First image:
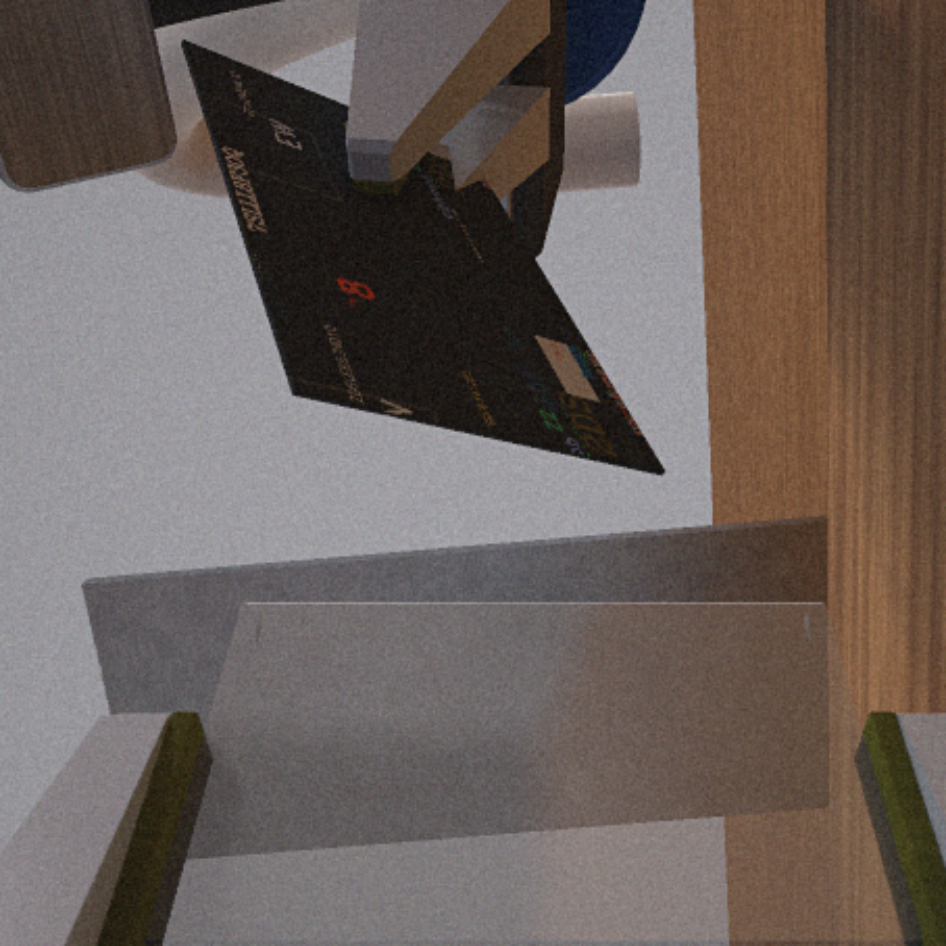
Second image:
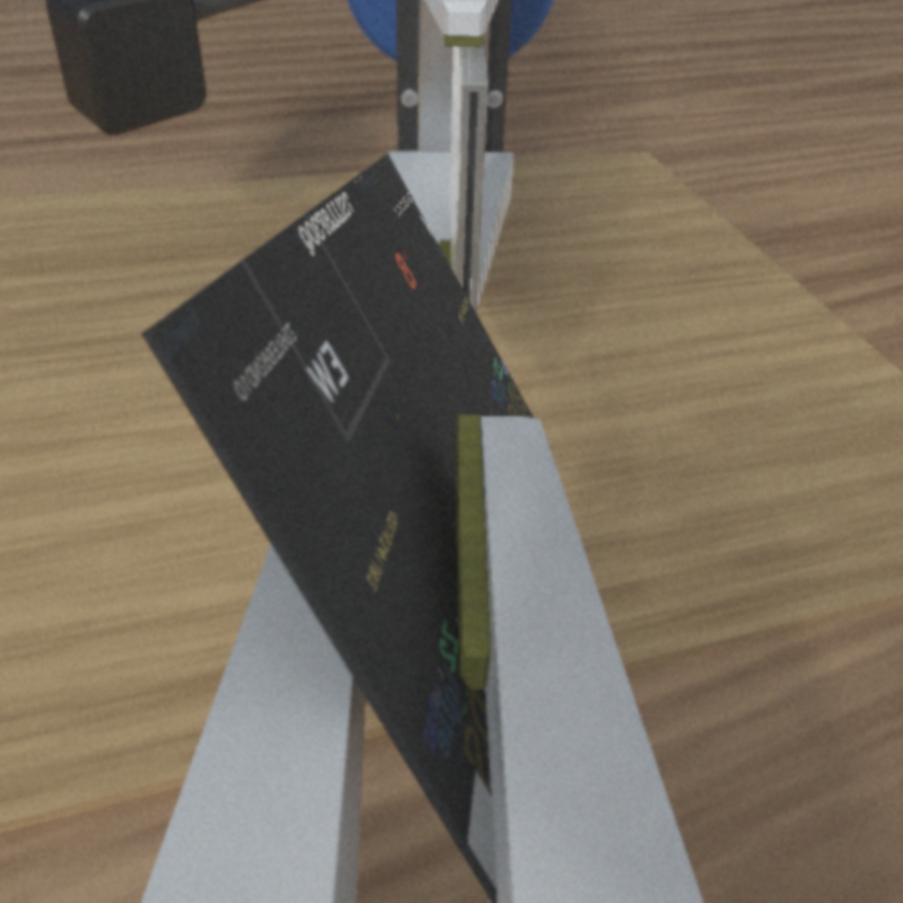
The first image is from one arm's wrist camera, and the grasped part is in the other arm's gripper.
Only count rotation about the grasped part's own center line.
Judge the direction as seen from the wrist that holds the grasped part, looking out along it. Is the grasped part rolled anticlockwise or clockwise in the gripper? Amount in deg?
anticlockwise, 30°
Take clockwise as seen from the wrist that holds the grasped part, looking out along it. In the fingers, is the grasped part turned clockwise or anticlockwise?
anticlockwise
